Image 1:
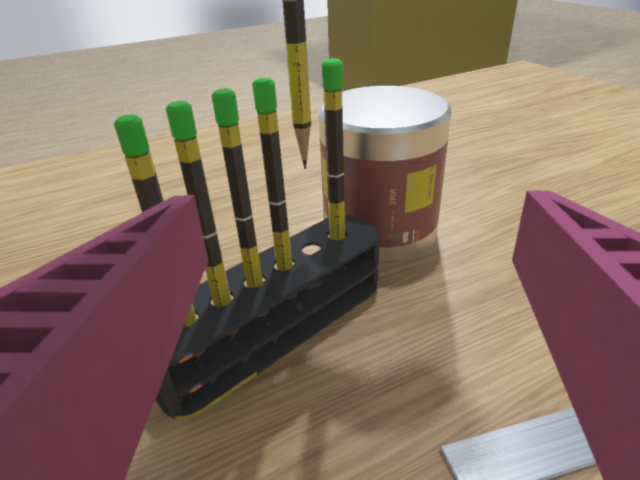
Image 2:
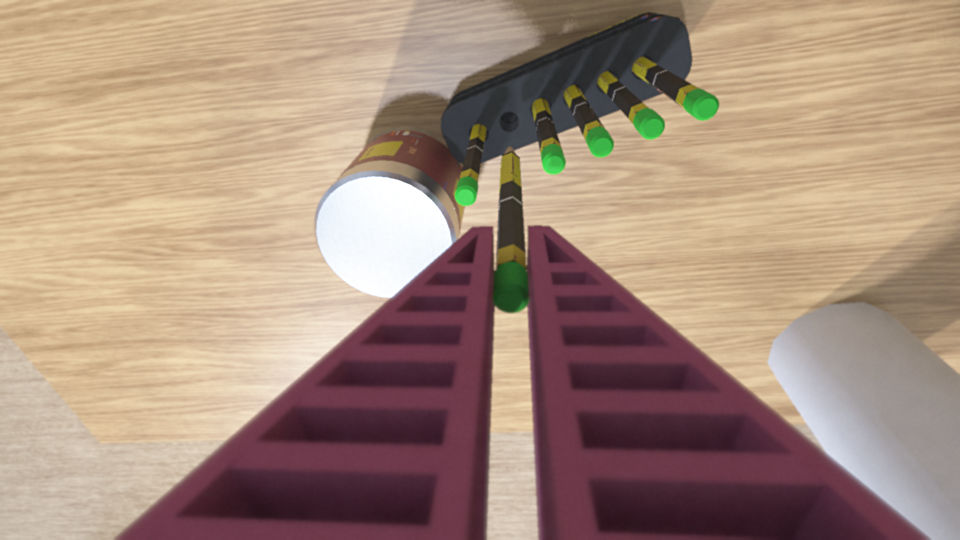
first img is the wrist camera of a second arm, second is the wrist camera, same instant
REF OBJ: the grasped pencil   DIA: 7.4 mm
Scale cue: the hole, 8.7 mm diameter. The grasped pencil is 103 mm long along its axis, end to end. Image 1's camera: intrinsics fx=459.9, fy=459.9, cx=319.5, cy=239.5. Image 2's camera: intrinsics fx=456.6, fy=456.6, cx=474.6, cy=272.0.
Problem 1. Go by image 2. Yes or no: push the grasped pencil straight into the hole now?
Yes. It's lined up and straight, so guide it straight in.
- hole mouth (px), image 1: (311, 247)
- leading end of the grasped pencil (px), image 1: (305, 169)
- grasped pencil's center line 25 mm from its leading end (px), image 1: (300, 104)
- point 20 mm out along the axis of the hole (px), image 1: (308, 207)
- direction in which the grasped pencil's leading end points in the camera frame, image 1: [0.05, 0.82, 0.57]
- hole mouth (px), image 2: (509, 121)
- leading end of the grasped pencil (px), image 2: (510, 146)
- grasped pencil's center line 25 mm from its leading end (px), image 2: (510, 168)
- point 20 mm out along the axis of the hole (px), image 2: (509, 133)
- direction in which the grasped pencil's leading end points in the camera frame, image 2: [0.06, -0.53, 0.84]
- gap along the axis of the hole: 37 mm
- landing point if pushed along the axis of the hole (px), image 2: (510, 121)
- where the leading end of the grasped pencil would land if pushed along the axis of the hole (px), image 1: (310, 248)
